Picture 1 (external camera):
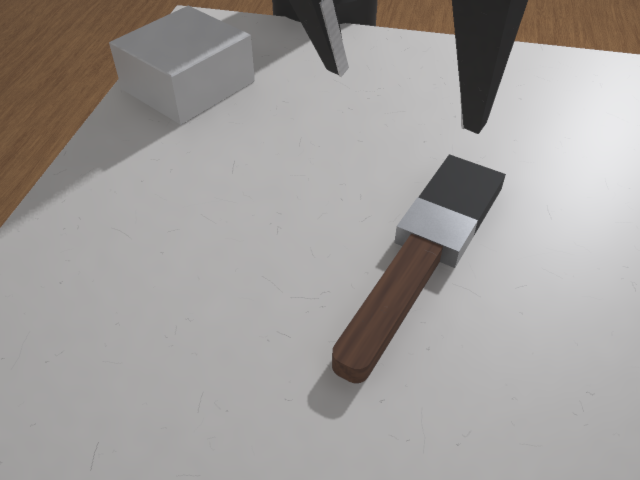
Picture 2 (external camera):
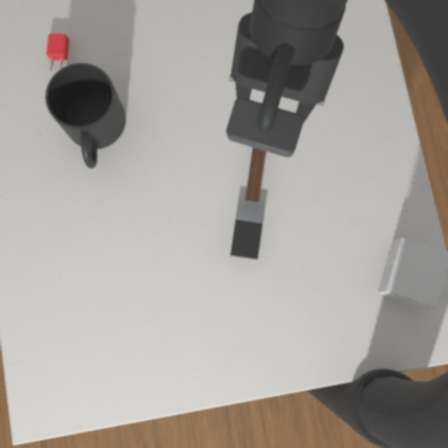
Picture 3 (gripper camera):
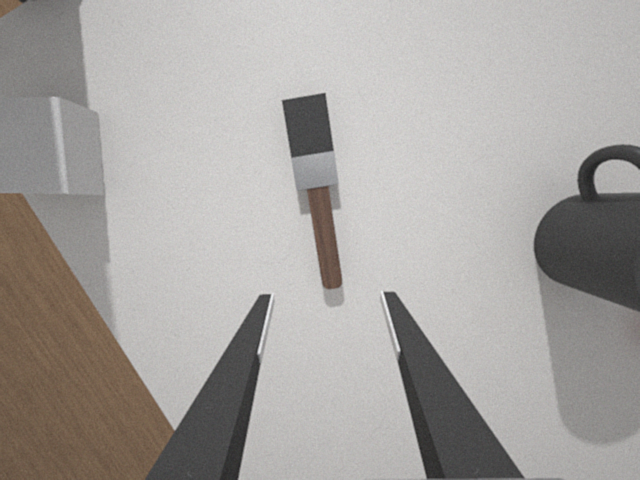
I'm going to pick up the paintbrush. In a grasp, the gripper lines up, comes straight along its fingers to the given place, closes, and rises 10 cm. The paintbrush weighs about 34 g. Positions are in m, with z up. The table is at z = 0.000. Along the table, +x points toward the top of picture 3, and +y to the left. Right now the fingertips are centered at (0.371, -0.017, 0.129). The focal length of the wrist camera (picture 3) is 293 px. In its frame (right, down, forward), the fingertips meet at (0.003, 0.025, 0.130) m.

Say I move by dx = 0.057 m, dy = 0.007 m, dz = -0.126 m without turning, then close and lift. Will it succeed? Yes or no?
Yes

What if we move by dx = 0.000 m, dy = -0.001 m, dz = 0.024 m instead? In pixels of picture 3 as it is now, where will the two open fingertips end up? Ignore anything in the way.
(264, 319) and (394, 316)

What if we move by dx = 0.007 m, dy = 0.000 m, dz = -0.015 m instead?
(279, 274) and (374, 272)
